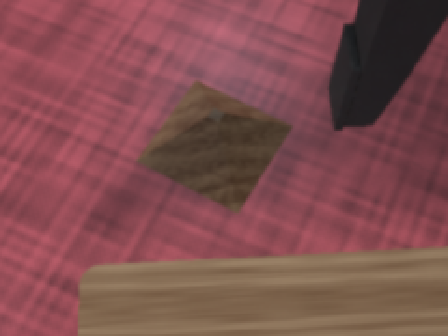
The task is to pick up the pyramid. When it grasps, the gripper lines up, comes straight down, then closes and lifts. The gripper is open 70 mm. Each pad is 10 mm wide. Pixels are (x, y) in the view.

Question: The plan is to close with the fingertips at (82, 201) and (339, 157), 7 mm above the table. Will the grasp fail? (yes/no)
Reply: yes
